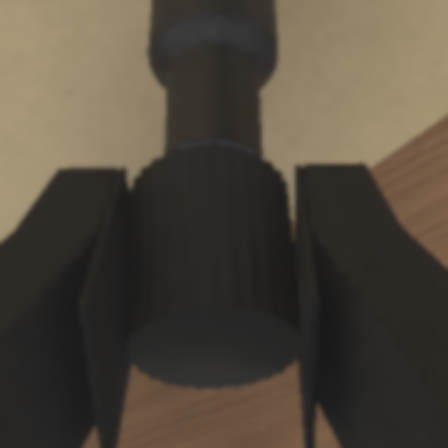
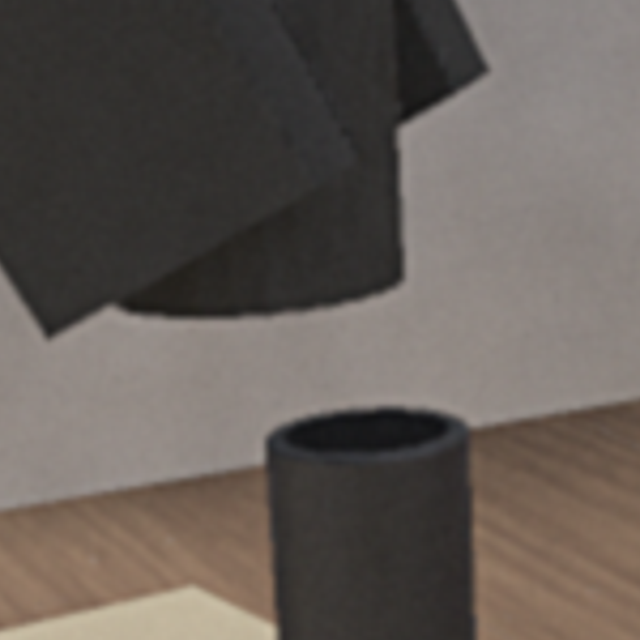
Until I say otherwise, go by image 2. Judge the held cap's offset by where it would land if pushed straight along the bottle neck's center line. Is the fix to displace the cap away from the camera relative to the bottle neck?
No
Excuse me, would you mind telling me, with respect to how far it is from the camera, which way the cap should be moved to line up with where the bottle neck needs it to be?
Nearer the camera
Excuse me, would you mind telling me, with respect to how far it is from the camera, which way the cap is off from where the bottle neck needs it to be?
Too far from the camera
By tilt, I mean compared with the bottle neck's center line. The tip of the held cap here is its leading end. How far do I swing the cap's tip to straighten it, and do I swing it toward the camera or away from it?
2°, away from the camera
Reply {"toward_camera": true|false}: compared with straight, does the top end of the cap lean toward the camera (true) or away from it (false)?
{"toward_camera": false}
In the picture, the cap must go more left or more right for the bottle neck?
More right
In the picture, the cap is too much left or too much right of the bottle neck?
Too much left
